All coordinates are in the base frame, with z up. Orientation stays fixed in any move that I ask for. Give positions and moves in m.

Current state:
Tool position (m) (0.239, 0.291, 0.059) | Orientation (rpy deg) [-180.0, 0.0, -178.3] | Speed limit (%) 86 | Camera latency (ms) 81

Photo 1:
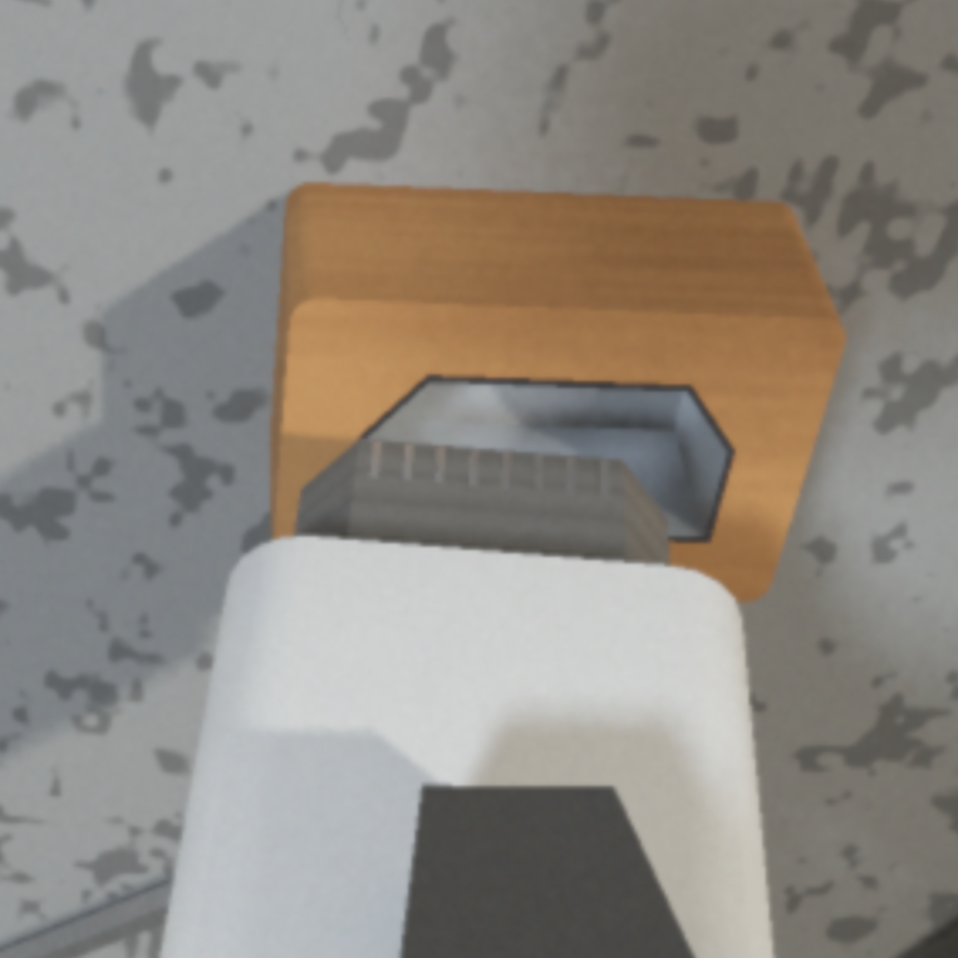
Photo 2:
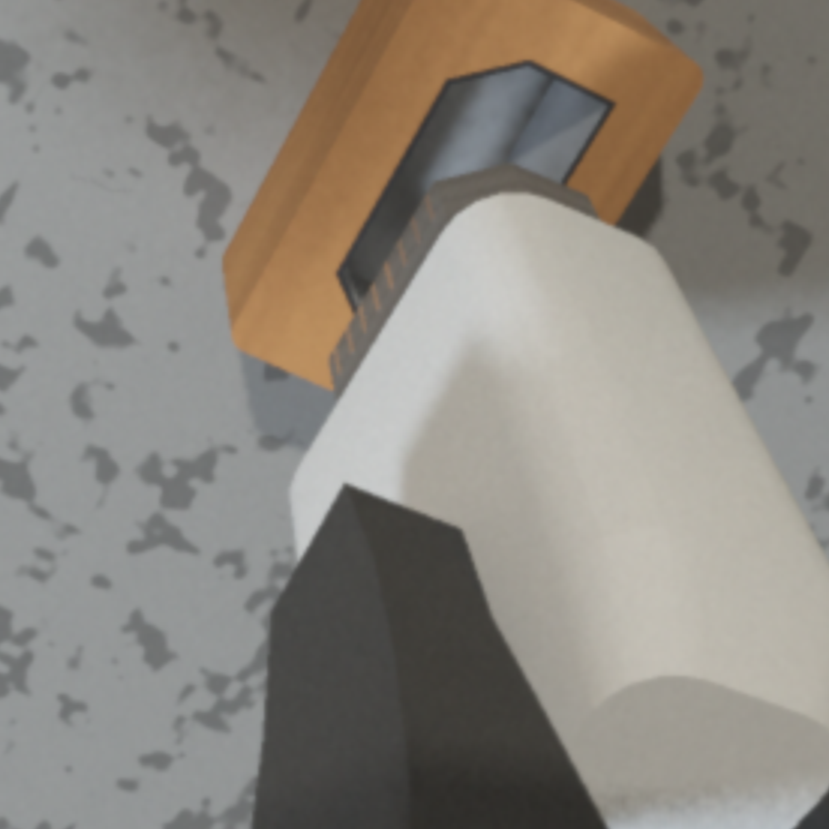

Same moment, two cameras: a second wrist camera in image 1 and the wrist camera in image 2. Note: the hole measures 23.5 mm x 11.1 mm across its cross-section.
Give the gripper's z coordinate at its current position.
0.059 m

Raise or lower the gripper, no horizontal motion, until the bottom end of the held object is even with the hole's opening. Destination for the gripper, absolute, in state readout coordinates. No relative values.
(0.239, 0.291, 0.053)

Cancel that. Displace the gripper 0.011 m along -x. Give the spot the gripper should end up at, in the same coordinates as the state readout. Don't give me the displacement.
(0.228, 0.291, 0.059)
